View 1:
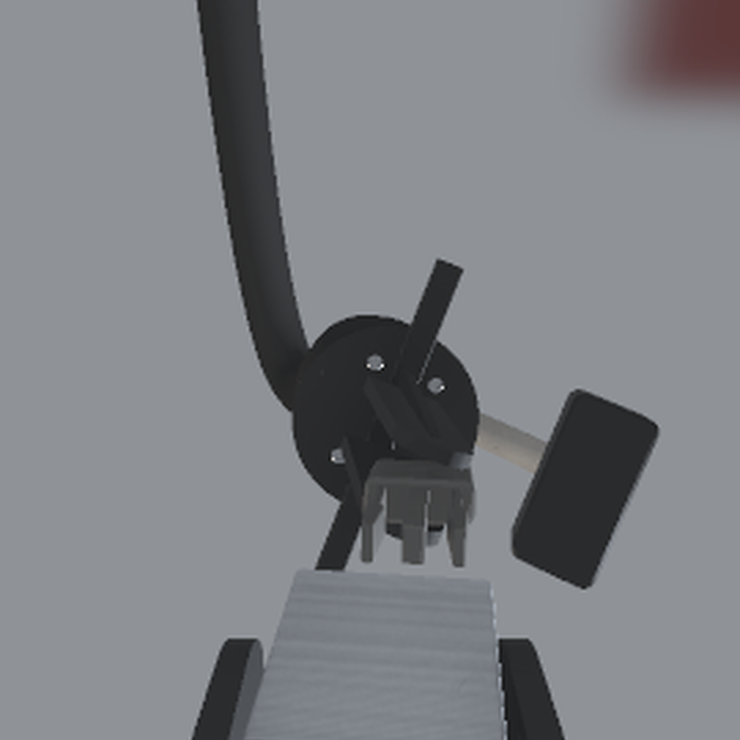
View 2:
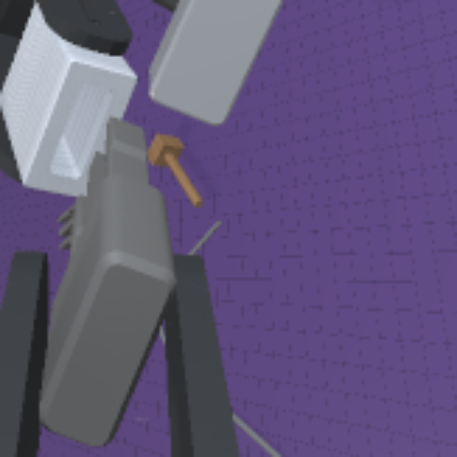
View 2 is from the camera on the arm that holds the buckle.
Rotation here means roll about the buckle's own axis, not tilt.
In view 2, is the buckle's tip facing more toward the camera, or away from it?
Away
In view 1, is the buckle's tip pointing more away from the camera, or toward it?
Toward
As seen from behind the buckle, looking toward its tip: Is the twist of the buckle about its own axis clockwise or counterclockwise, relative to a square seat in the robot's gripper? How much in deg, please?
20 degrees clockwise
